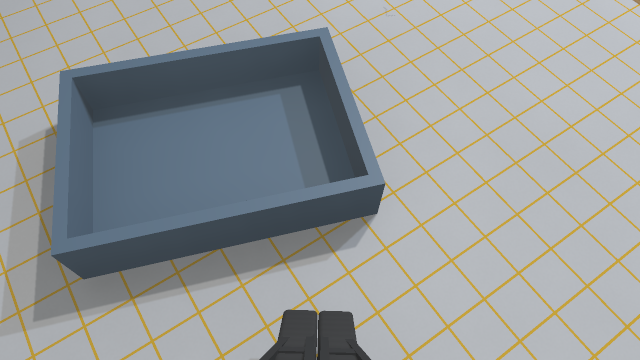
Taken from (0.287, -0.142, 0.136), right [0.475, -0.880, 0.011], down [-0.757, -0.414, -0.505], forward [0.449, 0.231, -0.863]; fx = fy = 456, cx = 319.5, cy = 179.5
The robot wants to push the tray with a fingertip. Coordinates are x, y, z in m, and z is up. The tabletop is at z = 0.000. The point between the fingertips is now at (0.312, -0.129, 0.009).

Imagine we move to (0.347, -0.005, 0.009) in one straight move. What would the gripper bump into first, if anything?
The tray

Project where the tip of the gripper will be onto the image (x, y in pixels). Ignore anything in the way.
(65, 77)

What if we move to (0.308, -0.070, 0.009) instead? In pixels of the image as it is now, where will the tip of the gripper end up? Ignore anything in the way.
(137, 242)
